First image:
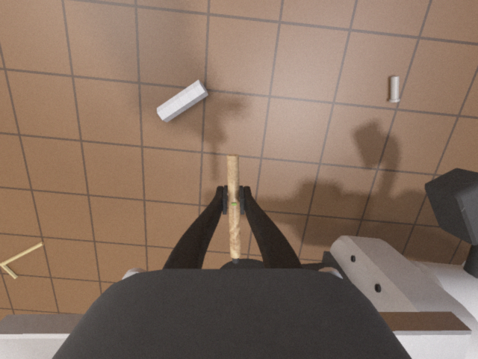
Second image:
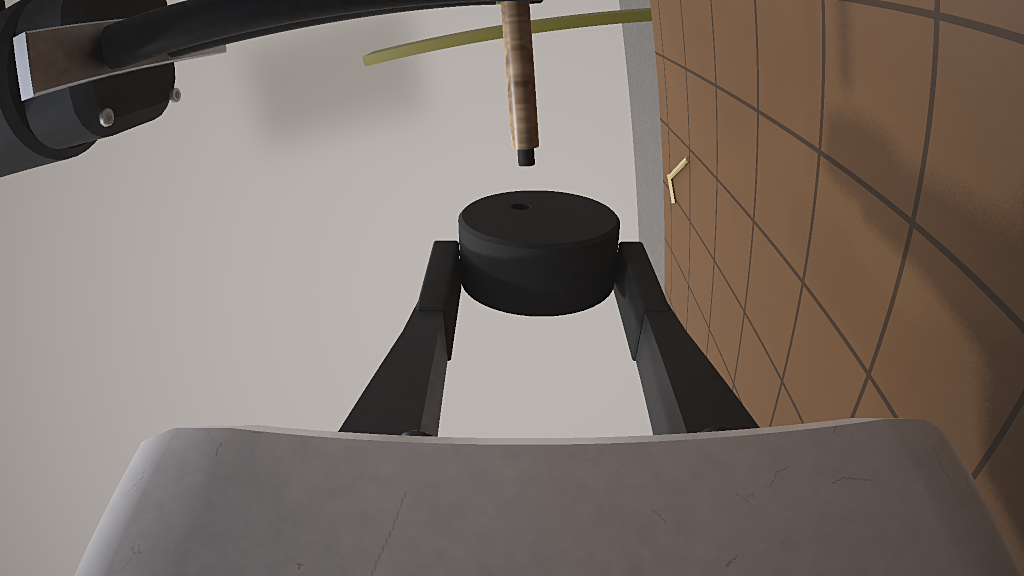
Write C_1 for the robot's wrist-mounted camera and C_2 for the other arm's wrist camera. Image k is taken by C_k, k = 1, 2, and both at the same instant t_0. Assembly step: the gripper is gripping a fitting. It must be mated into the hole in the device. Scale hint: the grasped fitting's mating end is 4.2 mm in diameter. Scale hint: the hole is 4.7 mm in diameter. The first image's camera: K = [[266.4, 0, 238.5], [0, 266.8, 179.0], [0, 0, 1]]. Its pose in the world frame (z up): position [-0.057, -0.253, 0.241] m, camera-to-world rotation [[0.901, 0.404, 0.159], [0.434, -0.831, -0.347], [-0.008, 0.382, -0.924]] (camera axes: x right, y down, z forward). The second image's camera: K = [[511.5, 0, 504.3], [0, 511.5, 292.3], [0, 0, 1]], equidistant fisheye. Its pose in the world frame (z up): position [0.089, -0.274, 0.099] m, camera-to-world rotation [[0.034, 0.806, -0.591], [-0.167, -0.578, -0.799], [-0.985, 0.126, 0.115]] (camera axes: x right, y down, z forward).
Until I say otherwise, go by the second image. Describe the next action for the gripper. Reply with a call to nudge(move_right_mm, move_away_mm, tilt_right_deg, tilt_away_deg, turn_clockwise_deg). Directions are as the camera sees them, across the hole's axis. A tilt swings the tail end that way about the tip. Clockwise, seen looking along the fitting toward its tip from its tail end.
nudge(-1.4, -2.7, 4, -2, 0)
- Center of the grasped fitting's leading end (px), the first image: (235, 261)
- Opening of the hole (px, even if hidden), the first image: (239, 277)
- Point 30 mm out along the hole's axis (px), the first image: (240, 233)
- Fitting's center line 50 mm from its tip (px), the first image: (233, 187)
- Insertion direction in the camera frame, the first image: [-0.01, 0.97, 0.23]
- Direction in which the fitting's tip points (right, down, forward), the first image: [0.02, 0.95, 0.30]
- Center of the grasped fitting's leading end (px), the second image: (526, 164)
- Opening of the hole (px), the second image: (520, 206)
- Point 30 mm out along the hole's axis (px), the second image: (521, 87)
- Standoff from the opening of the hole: 10.2 mm
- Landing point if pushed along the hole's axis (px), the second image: (526, 203)
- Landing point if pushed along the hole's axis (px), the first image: (235, 275)
